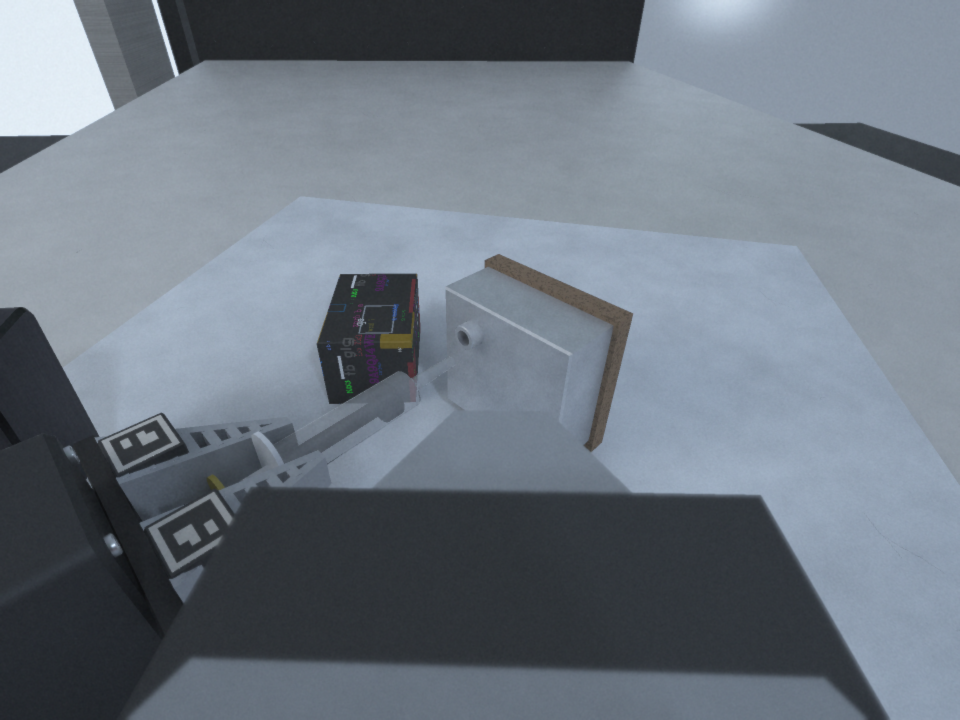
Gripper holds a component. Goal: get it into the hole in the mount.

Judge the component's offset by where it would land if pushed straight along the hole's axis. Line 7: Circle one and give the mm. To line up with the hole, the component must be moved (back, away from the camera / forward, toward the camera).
Forward, toward the camera, 7 mm
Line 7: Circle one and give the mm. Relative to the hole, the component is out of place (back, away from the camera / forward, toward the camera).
Back, away from the camera, 7 mm
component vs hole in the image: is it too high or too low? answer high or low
low
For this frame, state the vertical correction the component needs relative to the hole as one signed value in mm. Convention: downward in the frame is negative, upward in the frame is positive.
+5 mm
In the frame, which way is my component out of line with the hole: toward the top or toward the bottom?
bottom
